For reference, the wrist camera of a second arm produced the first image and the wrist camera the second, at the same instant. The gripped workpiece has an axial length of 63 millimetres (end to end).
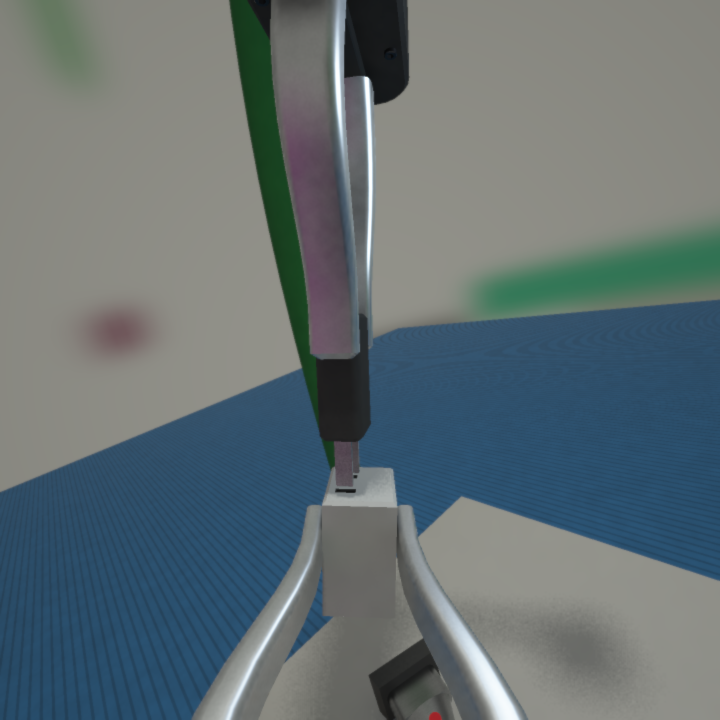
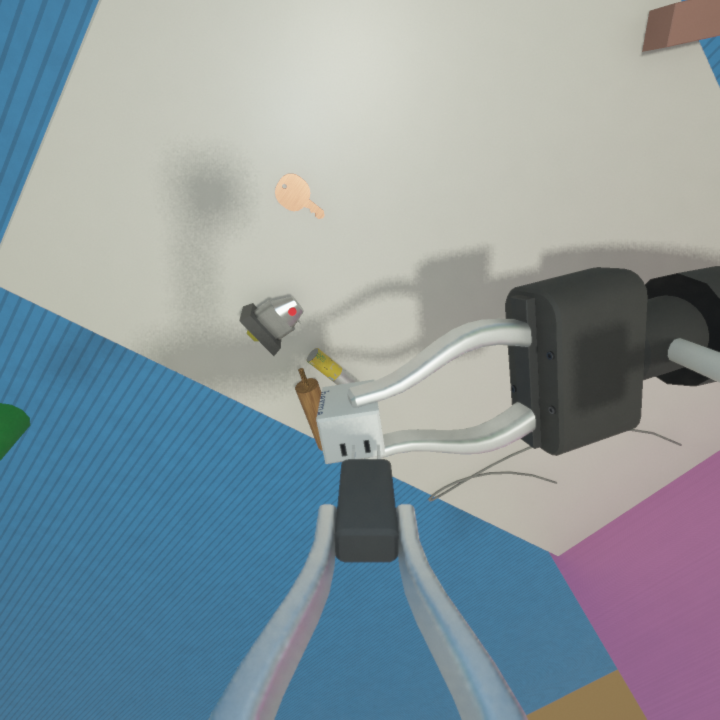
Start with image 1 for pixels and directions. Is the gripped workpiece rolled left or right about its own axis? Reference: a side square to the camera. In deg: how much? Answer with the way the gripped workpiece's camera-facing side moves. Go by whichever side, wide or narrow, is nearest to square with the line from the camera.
13° left

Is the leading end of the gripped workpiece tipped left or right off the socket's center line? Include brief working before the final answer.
Leading end at (348, 479)
30 mm back along its center line: (345, 402)
If it were straight, that would be at (348, 402)
The difference has a component of 3.5 px left
At about 2.67 px/mm, that's 3.5 / 2.67 = 1.3 mm
Its rear end leans asin(1.3 / 30) = 2° that way, so its leading end points right
Final answer: right

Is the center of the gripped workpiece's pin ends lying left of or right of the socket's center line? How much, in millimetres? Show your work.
Leading end at (348, 479), socket at (346, 483)
Gap along the axis ≈ 4.4 mm
Pushed straight in, it lands at (348, 490)
Its miss has a component of 1.7 px right
Scale that way ≈ 2.55 px/mm
Offset = 1.7 / 2.55 = 0.7 mm
Final answer: 0.7 mm right

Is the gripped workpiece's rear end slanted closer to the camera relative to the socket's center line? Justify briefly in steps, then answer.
If it were straight, the gripped workpiece would be seen about 65° from end-on
It's seen about 67° from end-on
Its rear end leans 67 - 65 = 2° farther from the camera, so its leading end points closer to the camera
Final answer: no

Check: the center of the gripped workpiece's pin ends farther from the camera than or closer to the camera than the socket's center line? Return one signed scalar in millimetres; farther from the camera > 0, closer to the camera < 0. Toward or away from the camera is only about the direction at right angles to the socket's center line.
-5.8

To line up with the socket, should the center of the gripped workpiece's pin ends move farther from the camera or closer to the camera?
farther

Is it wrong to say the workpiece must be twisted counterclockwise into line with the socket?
No
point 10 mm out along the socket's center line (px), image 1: (346, 459)
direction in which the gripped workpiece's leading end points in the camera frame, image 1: [0.04, 0.99, 0.09]
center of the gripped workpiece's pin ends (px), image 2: (366, 449)
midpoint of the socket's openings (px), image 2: (355, 448)
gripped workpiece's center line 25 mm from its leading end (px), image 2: (366, 481)
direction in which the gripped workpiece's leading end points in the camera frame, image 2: [0.01, -0.36, 0.93]
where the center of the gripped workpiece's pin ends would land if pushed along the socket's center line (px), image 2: (365, 445)
